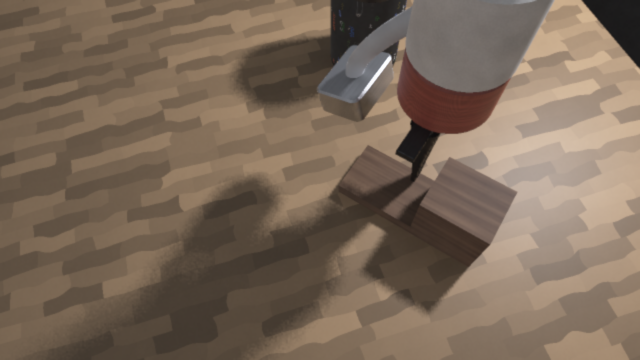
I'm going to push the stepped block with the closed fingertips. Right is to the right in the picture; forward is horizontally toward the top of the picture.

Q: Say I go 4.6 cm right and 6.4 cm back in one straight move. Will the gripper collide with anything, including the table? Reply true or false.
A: true
